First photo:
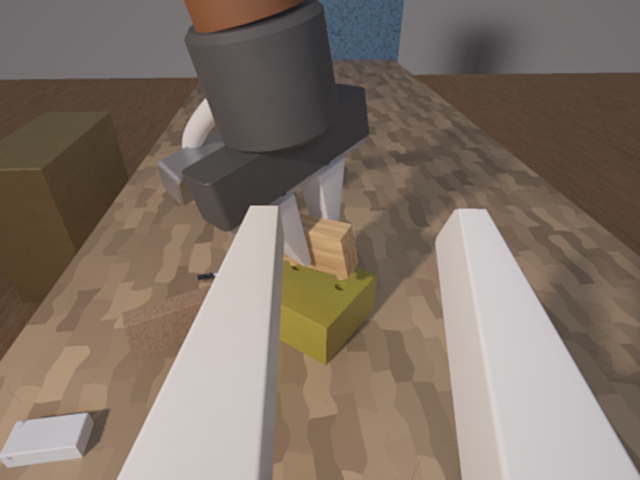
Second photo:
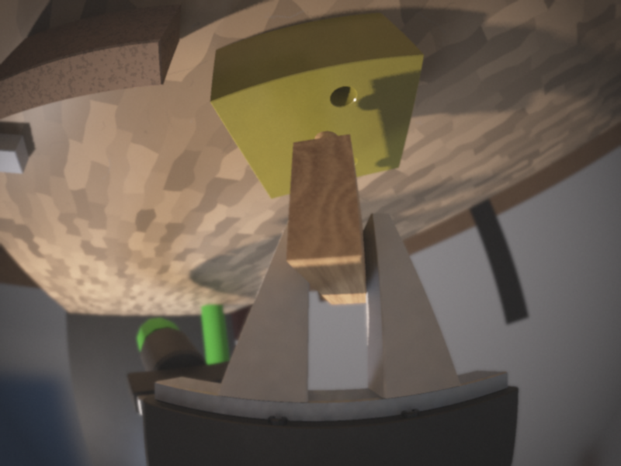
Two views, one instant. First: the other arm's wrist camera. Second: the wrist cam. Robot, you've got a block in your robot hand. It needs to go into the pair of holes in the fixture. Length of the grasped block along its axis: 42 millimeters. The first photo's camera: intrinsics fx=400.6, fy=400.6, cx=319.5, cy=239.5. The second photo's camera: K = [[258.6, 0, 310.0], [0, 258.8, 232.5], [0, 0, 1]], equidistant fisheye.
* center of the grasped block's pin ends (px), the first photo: (318, 269)
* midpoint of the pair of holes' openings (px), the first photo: (318, 276)
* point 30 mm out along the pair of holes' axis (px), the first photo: (318, 242)
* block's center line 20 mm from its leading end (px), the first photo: (312, 248)
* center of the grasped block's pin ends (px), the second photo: (336, 175)
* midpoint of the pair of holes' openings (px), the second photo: (346, 134)
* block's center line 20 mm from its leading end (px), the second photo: (338, 223)
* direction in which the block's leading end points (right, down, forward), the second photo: [0.01, -0.91, 0.41]
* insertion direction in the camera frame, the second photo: [-0.20, -0.91, 0.35]
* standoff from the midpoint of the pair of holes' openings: 14 mm
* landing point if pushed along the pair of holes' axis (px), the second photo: (327, 147)
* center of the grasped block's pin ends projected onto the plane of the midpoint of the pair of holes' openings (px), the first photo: (317, 284)
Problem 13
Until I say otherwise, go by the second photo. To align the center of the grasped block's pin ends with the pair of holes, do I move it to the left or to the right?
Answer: right
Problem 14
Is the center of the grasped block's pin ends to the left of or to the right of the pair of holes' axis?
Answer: left
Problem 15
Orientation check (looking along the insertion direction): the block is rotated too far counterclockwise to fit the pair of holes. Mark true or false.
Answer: True
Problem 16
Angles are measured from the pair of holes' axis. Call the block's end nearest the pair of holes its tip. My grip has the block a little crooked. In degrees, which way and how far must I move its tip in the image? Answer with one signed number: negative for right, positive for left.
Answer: 11°
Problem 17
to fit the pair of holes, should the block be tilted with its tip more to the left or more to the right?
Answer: left
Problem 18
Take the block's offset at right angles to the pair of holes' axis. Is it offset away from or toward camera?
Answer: Away
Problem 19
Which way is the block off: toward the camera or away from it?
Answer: Away from the camera, 4 mm.
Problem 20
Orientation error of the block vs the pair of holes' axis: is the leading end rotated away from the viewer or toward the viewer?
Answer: away
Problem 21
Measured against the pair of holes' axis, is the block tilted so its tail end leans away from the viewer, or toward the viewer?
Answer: toward
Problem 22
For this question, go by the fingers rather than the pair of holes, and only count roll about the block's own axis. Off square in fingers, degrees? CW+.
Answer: -14°
